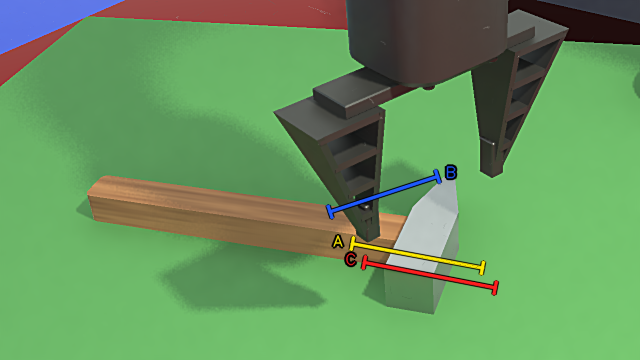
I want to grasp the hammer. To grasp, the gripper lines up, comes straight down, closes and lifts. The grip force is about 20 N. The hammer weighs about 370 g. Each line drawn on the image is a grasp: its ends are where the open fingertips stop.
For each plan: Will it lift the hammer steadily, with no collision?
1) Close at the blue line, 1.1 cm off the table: No
